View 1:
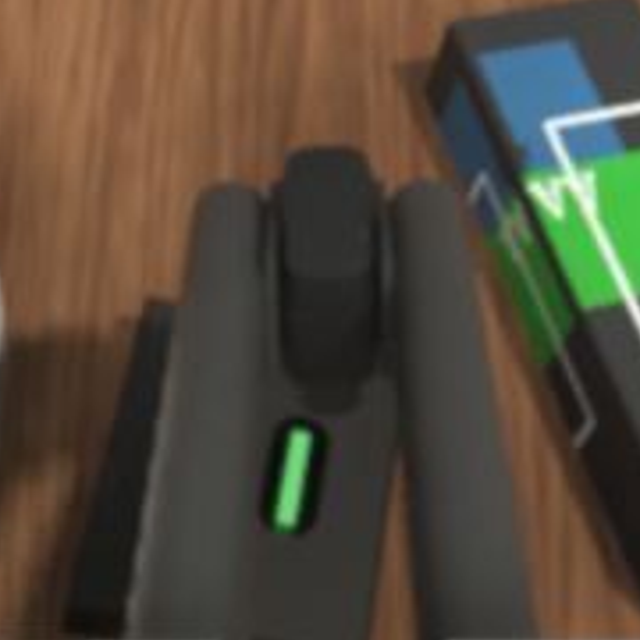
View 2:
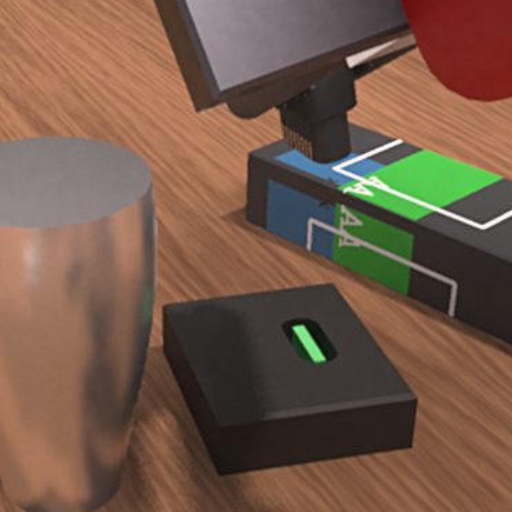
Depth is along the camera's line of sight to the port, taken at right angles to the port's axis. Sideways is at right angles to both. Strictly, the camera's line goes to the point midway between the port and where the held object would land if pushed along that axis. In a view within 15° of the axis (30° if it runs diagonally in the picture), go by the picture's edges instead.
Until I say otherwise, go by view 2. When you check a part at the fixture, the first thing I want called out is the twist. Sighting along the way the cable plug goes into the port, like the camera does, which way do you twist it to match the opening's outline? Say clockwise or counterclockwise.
clockwise
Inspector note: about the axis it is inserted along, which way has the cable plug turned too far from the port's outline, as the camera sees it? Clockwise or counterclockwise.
counterclockwise
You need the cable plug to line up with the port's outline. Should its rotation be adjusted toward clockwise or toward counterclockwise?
It should be adjusted toward clockwise.
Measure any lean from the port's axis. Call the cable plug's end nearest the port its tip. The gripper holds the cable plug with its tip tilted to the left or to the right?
The tip is tilted to the right.
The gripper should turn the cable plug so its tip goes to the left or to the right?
So the tip goes to the left.
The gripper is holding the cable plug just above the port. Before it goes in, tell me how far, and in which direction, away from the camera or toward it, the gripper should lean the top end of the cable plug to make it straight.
4 degrees, away from the camera
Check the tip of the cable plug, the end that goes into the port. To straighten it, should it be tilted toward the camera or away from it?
Toward the camera
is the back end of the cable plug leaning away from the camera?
no
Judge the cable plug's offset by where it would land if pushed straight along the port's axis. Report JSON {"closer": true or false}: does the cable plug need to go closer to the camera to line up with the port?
{"closer": false}
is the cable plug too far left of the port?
yes
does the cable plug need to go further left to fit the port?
no
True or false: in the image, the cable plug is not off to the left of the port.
False
